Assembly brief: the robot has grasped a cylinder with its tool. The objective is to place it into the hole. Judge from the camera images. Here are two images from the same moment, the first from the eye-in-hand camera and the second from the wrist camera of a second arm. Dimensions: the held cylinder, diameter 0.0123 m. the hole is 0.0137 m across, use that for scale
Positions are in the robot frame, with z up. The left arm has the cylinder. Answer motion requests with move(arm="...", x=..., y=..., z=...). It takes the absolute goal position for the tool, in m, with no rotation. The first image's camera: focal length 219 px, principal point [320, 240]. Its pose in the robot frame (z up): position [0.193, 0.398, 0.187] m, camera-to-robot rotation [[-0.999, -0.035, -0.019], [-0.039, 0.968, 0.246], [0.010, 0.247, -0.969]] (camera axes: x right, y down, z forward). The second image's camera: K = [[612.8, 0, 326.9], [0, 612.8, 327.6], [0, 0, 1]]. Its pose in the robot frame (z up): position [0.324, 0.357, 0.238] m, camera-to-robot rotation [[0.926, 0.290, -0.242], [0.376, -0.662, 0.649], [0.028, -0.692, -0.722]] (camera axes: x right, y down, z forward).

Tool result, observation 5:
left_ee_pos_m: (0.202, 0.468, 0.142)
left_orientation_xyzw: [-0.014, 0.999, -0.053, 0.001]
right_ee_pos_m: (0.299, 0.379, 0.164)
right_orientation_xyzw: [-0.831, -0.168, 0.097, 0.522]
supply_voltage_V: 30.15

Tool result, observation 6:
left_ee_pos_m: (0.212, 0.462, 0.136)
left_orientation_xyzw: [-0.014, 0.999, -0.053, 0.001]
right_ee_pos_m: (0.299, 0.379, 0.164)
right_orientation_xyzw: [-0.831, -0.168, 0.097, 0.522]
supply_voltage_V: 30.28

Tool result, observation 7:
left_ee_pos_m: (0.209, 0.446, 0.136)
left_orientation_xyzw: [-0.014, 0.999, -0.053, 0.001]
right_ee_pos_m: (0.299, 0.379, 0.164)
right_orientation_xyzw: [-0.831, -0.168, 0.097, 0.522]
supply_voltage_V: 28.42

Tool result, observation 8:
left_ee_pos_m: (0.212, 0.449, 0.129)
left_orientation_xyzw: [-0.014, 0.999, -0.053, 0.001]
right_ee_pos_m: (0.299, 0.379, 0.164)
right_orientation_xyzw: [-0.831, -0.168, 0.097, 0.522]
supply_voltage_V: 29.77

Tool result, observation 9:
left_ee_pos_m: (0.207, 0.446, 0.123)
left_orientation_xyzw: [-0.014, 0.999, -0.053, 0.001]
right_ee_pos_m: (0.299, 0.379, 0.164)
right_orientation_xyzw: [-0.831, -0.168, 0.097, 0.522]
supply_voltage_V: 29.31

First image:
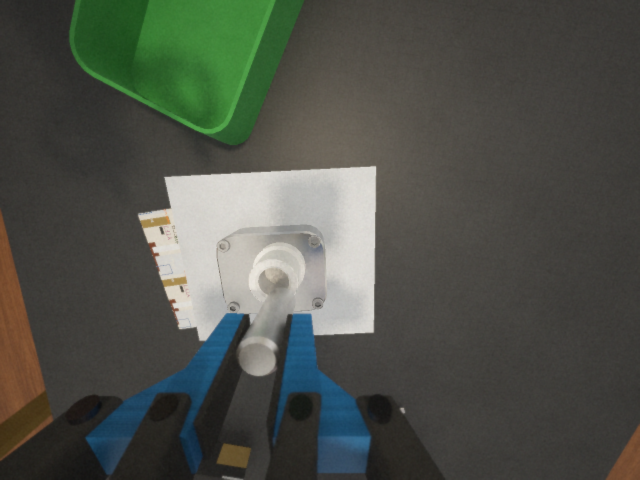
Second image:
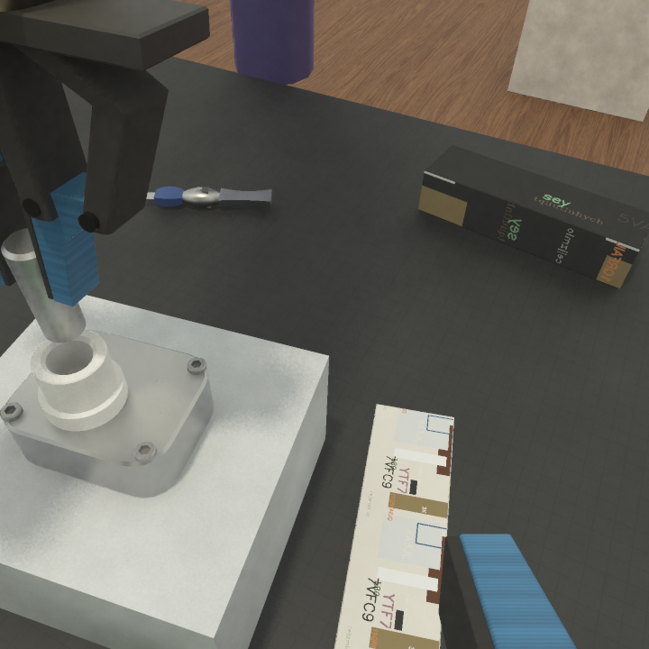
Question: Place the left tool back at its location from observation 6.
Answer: move(arm="left", x=0.212, y=0.462, z=0.136)
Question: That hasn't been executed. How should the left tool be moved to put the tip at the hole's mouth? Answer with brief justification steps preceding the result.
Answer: Now at (0.207, 0.446, 0.123)
Move by (0.004, -0.006, -0.004)
x: 0.207 + 0.004 = 0.211
y: 0.446 - 0.006 = 0.440
z: 0.123 - 0.004 = 0.119
So: move(arm="left", x=0.211, y=0.440, z=0.119)
